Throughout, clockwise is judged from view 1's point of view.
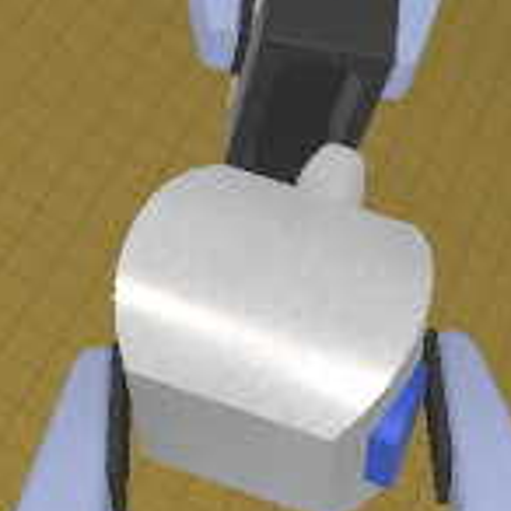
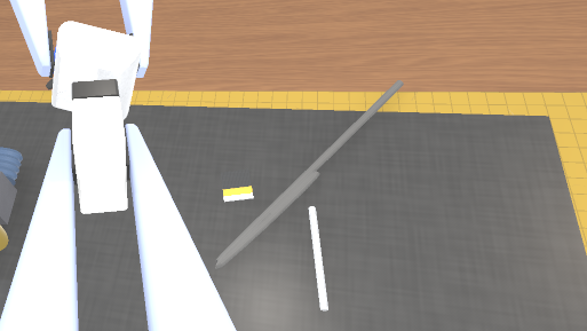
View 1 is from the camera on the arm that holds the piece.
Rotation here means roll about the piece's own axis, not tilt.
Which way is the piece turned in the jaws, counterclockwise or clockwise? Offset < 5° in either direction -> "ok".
ok
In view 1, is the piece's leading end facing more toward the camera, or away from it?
Away
